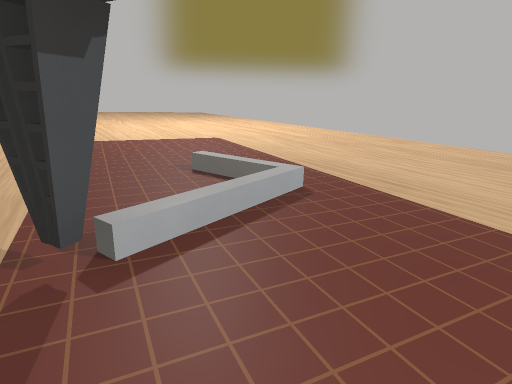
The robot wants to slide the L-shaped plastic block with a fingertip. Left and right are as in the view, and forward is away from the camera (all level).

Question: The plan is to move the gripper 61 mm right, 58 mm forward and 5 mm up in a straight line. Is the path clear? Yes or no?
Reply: No
